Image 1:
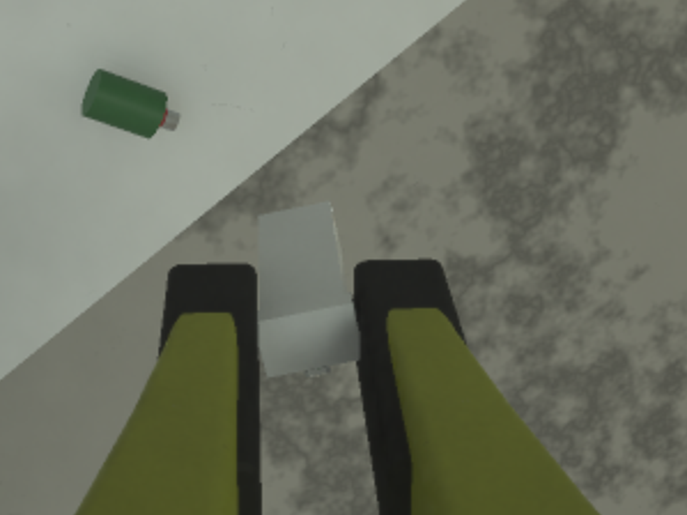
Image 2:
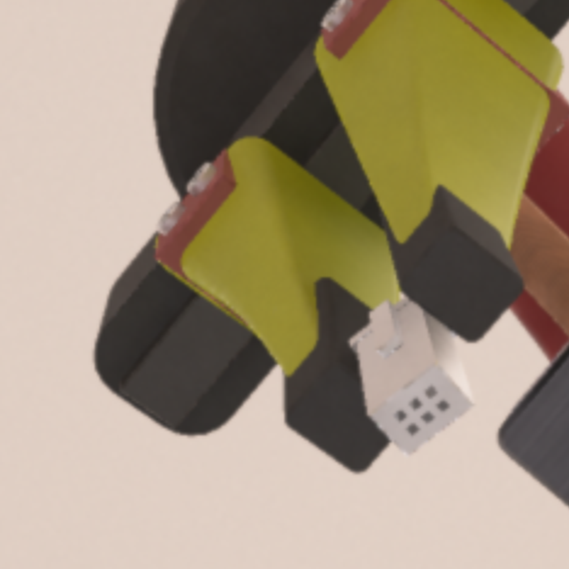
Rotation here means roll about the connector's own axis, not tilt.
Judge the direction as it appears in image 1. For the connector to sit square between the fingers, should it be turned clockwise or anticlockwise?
Clockwise
